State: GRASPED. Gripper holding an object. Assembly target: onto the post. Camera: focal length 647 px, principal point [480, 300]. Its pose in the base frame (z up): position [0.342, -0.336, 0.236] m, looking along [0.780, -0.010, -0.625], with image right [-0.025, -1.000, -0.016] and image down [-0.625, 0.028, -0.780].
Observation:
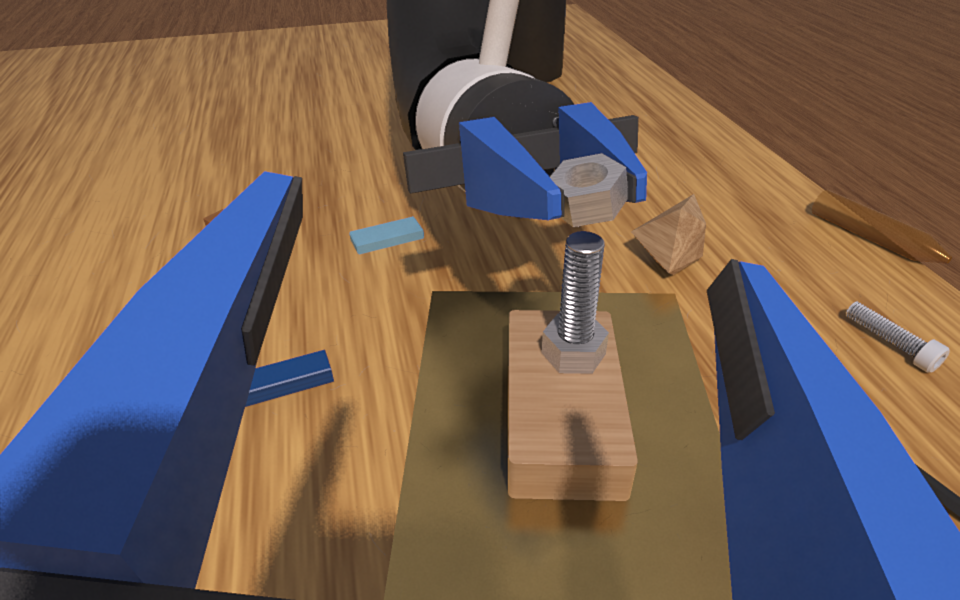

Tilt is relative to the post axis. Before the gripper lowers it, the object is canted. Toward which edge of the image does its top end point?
Left
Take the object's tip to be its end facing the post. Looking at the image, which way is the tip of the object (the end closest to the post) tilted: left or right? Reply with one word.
right
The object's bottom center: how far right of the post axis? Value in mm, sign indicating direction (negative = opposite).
0
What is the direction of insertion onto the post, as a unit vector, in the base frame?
[0.00, 0.00, -1.00]
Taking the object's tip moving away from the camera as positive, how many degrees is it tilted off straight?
5°
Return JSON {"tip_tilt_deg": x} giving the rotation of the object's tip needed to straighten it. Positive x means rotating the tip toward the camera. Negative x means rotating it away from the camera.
{"tip_tilt_deg": 5}
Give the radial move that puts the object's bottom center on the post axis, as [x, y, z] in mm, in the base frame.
[0.8, 0.2, 0.0]
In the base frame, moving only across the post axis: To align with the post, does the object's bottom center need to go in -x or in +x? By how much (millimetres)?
1 mm +x
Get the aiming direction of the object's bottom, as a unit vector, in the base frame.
[0.05, -0.21, -0.98]
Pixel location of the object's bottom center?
[589, 204]
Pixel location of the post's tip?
[585, 240]
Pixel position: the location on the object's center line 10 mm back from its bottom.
[586, 182]
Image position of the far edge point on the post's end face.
[586, 231]
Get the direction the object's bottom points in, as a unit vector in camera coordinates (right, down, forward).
[0.23, 0.73, 0.65]
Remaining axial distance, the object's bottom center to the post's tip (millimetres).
17 mm
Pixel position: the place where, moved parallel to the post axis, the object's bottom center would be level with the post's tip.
[586, 241]
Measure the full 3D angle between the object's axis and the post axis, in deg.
13
